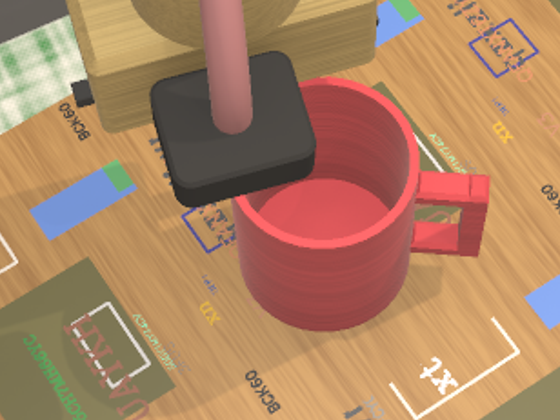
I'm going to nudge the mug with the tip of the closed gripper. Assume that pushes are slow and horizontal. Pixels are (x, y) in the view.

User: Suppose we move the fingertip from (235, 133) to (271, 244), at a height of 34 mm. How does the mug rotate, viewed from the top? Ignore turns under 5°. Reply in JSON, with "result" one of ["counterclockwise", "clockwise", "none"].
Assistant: {"result": "counterclockwise"}
